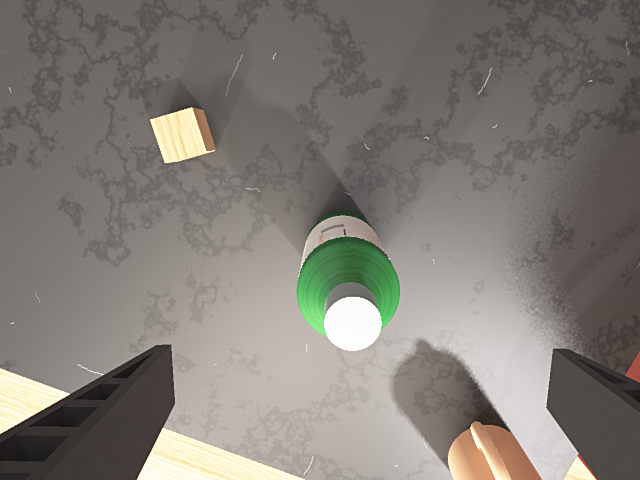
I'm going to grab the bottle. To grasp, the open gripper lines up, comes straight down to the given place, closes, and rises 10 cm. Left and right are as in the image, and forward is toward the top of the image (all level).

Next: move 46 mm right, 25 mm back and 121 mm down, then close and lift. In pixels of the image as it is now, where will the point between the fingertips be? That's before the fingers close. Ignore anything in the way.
(428, 309)

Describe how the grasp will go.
A finger hits the bottle on the way in.

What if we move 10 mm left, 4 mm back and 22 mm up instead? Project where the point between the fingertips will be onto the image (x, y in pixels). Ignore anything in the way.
(325, 437)

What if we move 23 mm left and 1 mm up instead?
(276, 378)

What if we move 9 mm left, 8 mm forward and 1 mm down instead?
(326, 348)

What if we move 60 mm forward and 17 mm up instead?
(370, 163)

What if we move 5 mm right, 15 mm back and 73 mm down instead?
(358, 325)

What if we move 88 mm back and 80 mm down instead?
(345, 463)
